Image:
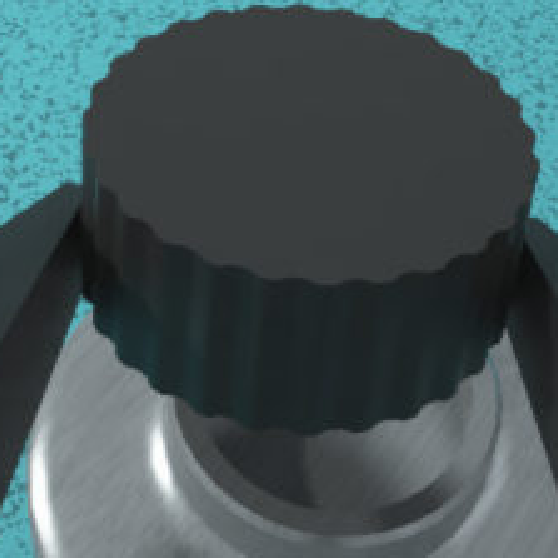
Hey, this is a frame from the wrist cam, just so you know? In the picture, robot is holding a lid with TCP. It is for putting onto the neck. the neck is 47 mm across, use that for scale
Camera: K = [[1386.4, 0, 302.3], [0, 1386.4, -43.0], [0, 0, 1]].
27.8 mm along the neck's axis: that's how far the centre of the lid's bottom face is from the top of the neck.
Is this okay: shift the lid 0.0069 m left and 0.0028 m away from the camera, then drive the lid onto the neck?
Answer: Not yet. That move goes the wrong way. Swing the lid's tail end 9.7° toward the camera, pivoting on its leading end. Shift the lid 0.0069 m right and 0.0028 m away from the camera. Then guide it straight on.
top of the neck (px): (335, 381)
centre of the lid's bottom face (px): (296, 265)
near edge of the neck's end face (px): (319, 535)
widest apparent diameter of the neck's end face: 325 px
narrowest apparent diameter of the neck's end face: 281 px
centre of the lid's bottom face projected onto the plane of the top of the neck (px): (283, 393)
